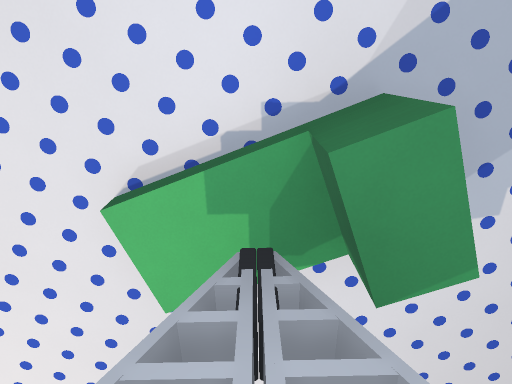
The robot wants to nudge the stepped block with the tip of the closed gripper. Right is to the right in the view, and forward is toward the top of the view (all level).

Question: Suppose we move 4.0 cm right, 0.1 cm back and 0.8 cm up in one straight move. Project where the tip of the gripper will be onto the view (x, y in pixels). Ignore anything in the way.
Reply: [391, 291]

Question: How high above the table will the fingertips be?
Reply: 3.0 cm

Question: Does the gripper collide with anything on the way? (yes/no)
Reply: yes

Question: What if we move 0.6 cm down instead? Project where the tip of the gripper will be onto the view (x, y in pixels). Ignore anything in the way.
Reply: [256, 261]

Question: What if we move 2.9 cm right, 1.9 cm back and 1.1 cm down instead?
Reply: [332, 295]

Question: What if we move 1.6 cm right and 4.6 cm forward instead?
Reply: [317, 130]
